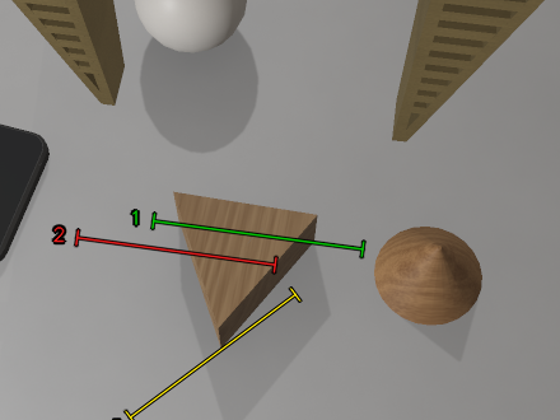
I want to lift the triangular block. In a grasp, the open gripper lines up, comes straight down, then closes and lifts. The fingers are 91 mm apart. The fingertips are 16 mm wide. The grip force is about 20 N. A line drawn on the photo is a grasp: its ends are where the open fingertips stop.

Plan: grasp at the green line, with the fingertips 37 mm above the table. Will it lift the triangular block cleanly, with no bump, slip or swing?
No
